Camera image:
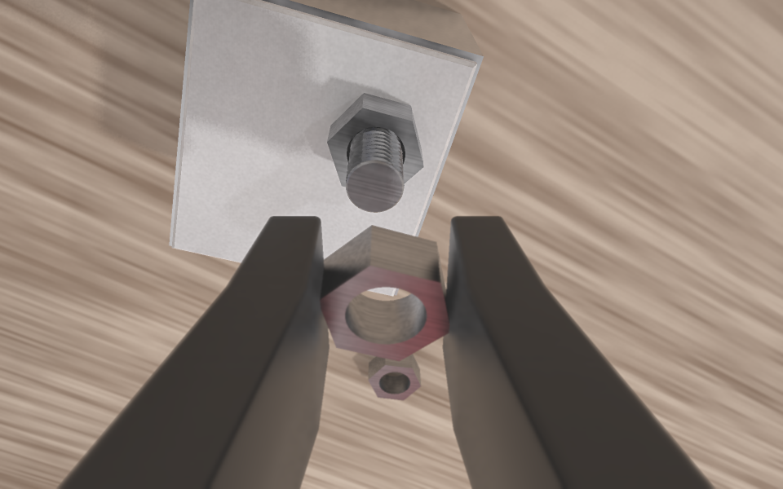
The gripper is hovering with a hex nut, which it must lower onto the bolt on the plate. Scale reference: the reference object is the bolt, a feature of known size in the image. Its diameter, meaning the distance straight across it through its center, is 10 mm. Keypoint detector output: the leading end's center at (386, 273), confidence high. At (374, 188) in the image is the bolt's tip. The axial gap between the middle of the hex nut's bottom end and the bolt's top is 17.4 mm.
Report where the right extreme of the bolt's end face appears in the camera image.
(403, 188)
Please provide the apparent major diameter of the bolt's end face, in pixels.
58
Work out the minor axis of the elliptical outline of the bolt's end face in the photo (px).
51
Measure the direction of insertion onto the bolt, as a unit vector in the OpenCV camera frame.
[0.00, -0.54, 0.84]
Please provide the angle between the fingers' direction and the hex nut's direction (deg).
8.3
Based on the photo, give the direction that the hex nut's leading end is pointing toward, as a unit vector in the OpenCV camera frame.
[0.00, -0.63, 0.78]
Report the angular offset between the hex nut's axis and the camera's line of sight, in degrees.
42.1
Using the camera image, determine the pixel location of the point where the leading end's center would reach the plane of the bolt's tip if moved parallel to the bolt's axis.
(386, 213)
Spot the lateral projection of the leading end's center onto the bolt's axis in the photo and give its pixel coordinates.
(372, 246)
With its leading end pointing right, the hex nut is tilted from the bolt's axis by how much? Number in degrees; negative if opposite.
-0.1
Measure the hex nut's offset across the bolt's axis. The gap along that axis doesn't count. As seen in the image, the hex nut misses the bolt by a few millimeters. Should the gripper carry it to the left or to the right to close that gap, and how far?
To the left, 2.0 mm
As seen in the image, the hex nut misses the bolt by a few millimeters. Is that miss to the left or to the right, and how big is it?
To the right, 2.0 mm
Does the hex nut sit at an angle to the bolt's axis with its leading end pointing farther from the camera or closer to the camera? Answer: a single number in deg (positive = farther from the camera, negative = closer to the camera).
-6.1
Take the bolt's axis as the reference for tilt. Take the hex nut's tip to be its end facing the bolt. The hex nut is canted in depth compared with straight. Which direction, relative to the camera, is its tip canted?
Toward the camera
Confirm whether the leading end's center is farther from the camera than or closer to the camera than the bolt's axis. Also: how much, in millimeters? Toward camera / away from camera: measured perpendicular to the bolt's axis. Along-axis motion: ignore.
4.7 mm farther
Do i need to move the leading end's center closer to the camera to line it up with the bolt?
Yes
